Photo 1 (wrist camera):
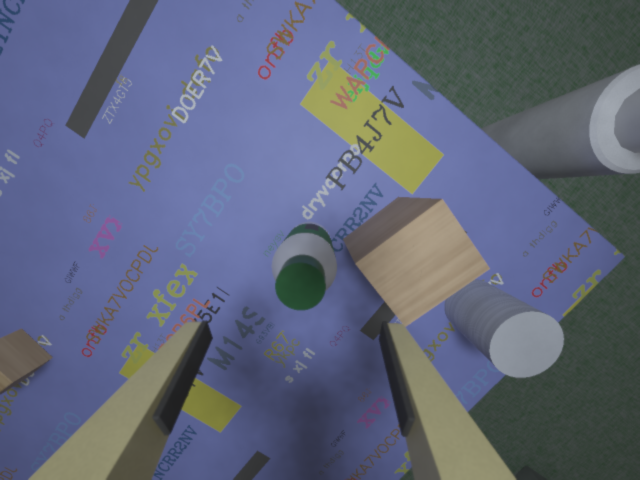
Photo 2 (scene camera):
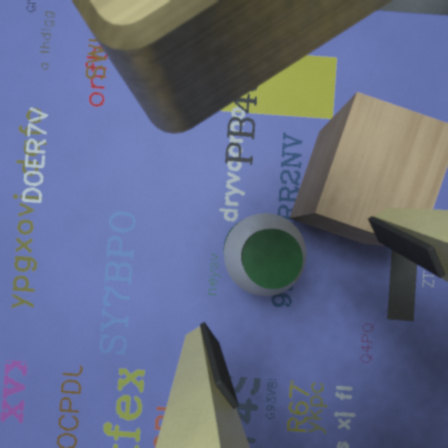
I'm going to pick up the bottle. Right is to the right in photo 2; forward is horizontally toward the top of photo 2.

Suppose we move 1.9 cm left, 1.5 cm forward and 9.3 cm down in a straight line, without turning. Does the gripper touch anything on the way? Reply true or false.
true
